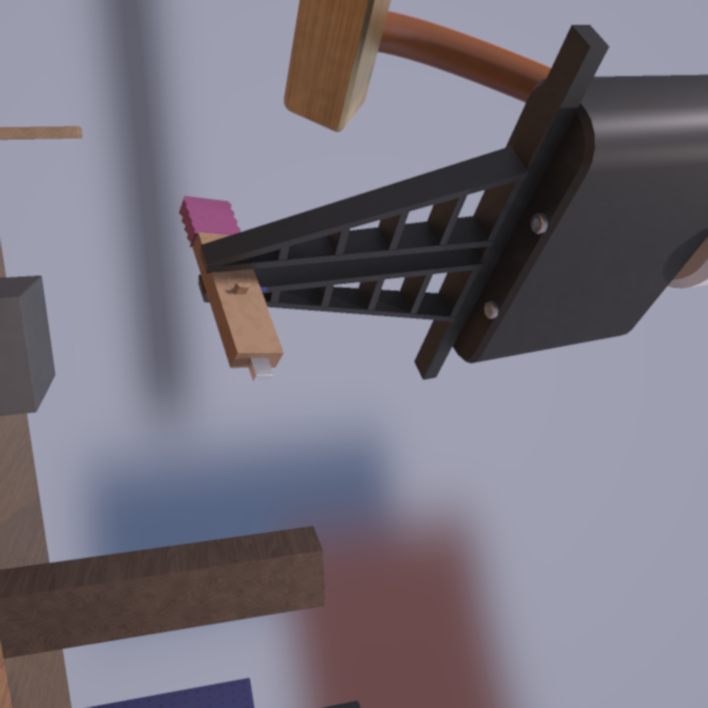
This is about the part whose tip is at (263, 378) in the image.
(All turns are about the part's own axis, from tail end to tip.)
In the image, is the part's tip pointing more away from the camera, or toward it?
toward
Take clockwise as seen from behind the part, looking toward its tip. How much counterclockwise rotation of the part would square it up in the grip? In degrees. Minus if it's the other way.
-14
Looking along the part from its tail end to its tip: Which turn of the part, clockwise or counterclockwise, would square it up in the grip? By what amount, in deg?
clockwise, 14°
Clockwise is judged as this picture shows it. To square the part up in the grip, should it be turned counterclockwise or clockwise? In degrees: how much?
counterclockwise, 14°
